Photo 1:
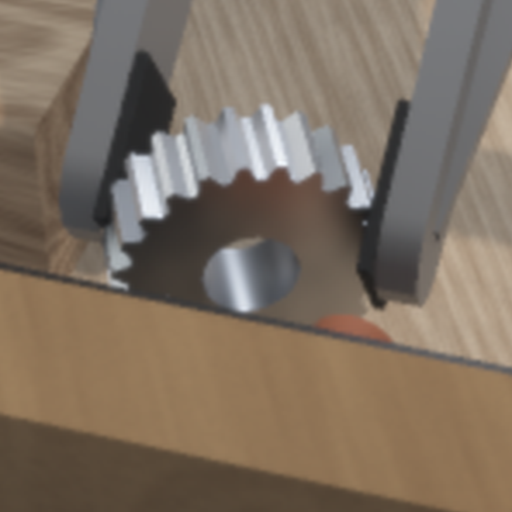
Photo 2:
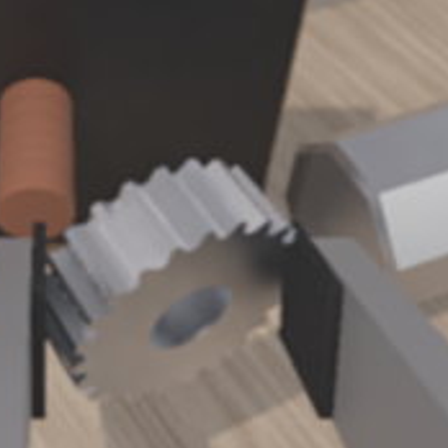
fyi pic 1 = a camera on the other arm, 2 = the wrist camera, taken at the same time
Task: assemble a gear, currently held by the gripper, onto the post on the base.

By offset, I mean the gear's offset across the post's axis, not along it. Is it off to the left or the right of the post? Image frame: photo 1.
left
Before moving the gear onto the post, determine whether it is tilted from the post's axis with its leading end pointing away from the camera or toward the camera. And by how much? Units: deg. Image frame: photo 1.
Toward, 8.7°
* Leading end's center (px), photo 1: [251, 274]
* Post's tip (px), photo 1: [352, 348]
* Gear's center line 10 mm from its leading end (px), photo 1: [237, 216]
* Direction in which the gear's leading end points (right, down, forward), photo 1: [0.21, 0.74, -0.64]
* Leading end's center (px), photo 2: [146, 255]
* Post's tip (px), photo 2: [34, 214]
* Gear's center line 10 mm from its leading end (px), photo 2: [188, 314]
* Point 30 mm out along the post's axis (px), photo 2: [32, 419]
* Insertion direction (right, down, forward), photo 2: [0.00, -0.72, 0.69]
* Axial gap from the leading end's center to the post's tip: 7.4 mm
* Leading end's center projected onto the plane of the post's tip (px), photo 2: [142, 211]
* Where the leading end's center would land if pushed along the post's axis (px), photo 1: [232, 319]
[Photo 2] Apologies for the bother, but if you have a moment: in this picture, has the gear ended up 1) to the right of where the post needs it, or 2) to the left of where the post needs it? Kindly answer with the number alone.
1
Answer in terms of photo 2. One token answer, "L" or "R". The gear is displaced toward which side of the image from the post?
R
